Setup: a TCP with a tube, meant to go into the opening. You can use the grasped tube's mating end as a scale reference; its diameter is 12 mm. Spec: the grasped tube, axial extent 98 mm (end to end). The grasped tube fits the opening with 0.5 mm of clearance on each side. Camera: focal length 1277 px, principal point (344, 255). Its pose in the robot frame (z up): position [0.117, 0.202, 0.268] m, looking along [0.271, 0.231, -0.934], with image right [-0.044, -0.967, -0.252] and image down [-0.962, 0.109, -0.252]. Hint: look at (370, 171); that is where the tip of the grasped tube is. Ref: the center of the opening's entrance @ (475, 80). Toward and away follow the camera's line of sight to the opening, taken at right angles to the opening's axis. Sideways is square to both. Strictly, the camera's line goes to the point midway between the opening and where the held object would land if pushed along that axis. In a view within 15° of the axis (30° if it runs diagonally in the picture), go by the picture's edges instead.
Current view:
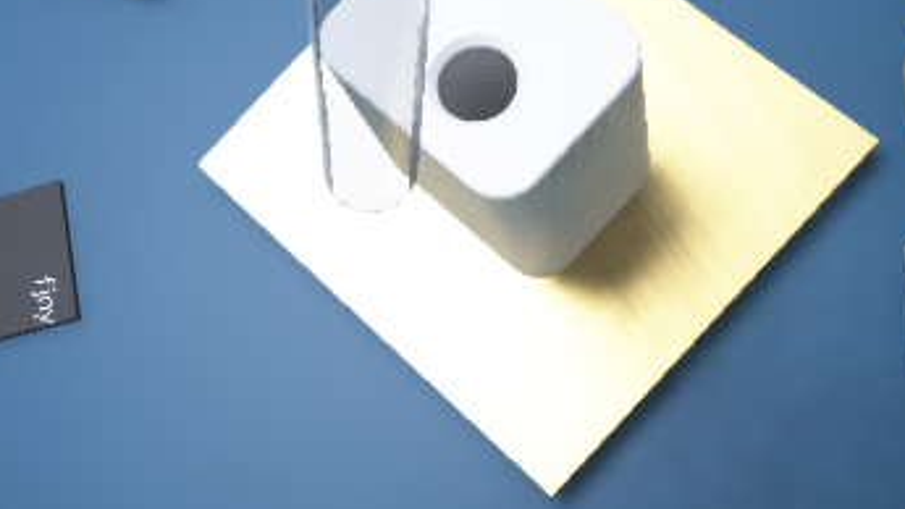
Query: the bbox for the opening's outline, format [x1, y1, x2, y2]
[435, 41, 517, 119]
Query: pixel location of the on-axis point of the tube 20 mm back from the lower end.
(369, 96)
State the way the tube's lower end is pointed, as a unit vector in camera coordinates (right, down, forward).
[0.02, 0.35, 0.94]
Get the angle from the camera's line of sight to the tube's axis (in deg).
24°
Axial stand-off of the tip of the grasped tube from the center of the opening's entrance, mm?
37.4 mm
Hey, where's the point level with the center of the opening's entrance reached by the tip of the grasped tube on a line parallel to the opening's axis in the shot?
(427, 248)
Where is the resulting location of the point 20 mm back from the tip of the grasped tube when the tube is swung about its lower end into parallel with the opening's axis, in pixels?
(328, 115)
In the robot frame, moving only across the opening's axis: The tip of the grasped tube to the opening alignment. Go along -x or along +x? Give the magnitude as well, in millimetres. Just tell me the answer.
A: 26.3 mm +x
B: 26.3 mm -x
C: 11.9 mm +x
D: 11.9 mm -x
A
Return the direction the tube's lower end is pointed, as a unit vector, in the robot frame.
[-0.09, 0.23, -0.97]
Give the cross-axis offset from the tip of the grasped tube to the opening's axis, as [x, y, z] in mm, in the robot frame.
[26.3, -9.4, 0.0]
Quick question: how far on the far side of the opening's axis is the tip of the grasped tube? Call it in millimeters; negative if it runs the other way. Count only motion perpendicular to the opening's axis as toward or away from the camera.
-20.6
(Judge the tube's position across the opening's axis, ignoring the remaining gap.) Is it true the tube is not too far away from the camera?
Yes
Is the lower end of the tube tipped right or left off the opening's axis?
left
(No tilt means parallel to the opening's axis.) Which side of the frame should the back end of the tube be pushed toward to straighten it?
Left
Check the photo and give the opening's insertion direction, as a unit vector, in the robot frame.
[0.00, 0.00, -1.00]
